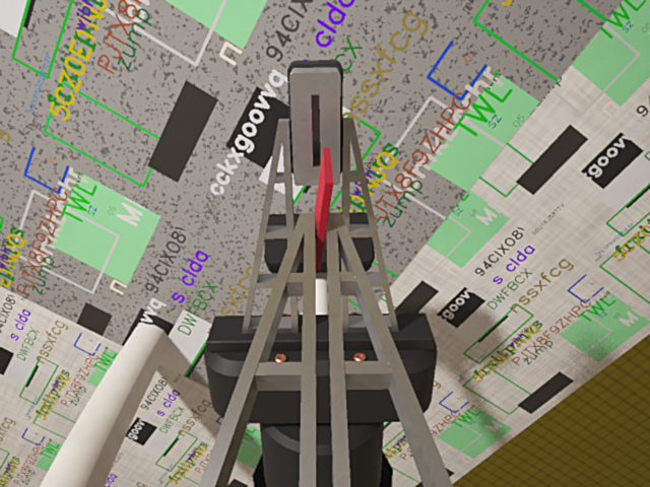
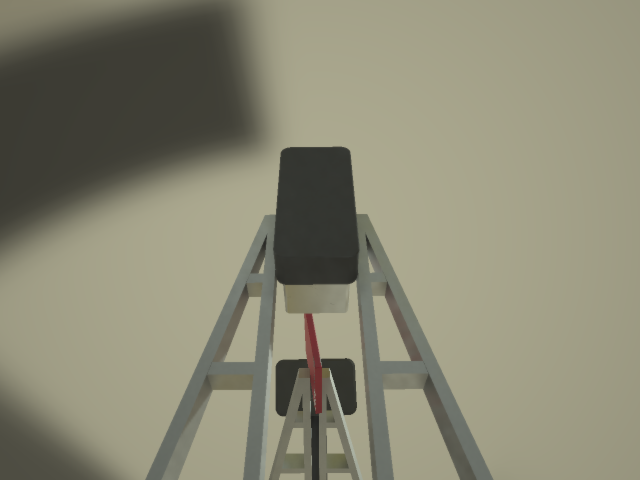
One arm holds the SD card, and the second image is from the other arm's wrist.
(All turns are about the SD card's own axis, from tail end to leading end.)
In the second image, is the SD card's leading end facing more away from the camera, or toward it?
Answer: Toward
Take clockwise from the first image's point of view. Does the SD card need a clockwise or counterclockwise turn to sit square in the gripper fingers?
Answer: Counterclockwise
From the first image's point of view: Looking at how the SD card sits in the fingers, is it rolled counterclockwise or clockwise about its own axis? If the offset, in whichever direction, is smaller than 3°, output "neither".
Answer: Clockwise
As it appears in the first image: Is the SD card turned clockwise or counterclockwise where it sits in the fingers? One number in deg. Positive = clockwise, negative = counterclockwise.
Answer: 9
